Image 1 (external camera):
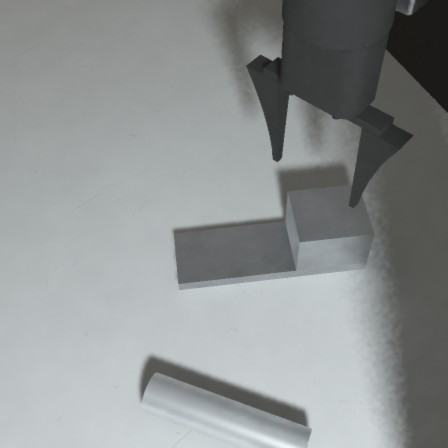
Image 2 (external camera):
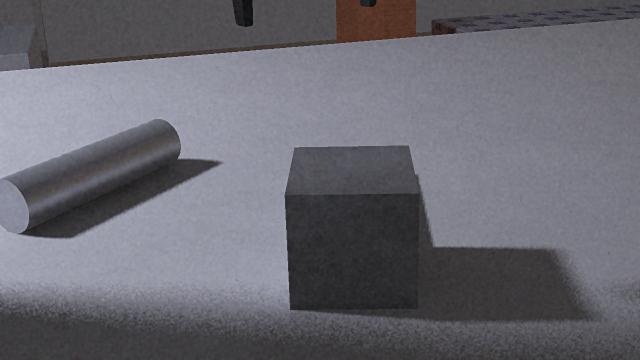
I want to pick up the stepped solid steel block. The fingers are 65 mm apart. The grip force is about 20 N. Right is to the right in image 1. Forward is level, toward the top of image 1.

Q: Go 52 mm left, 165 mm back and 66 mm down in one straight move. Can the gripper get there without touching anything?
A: Yes.
